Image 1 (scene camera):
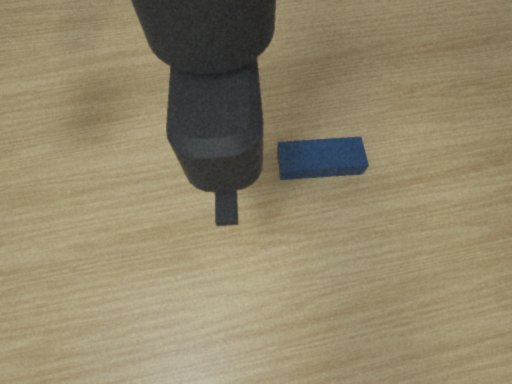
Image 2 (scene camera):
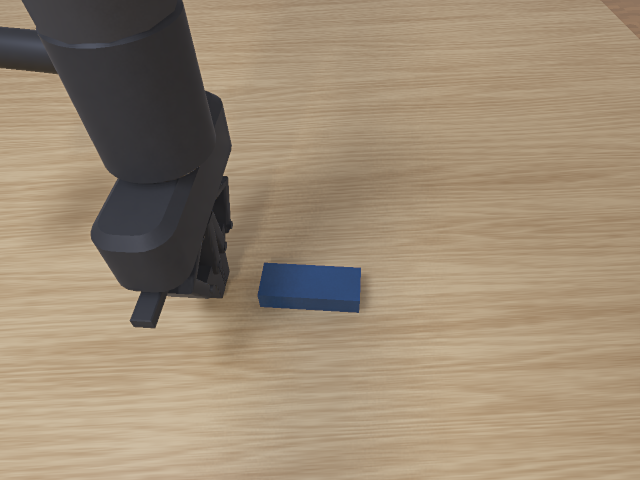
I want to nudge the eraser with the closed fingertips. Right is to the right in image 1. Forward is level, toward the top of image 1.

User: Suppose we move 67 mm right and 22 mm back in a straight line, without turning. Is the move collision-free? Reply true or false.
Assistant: false
